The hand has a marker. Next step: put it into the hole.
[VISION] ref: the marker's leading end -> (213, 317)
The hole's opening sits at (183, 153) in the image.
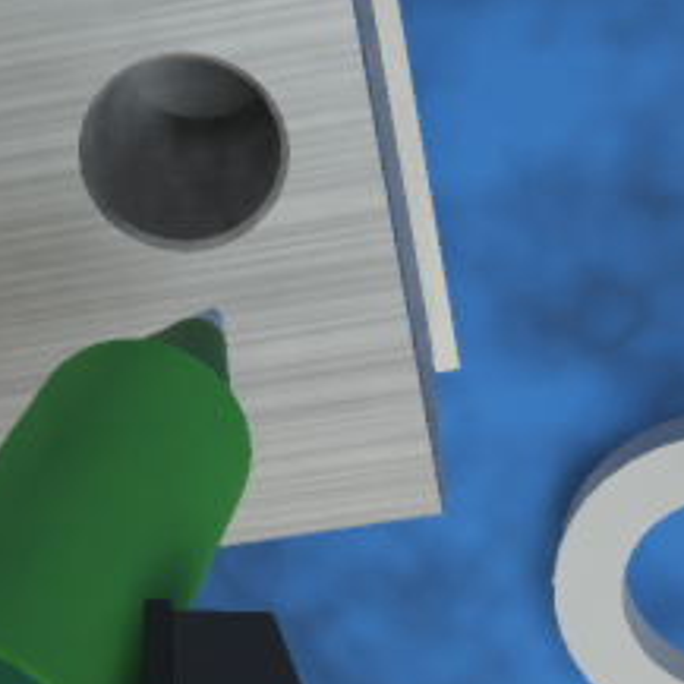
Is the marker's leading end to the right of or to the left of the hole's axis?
right
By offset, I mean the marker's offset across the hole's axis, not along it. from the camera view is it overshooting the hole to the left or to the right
to the right
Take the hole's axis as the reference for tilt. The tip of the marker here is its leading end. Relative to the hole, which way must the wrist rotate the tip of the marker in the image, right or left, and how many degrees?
Left, 8.8 degrees
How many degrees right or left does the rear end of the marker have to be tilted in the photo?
8.8° right.
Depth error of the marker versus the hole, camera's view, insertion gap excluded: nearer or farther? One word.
farther
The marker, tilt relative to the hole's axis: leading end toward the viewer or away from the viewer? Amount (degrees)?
away, 3.6°
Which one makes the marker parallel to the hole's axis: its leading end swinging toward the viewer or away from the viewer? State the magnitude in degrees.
toward, 3.6°
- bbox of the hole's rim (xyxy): [87, 60, 280, 243]
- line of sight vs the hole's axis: 20.3°
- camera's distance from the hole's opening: 22.8 cm
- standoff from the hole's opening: 18 mm
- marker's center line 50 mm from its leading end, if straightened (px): (181, 626)
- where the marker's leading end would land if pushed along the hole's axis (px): (221, 233)
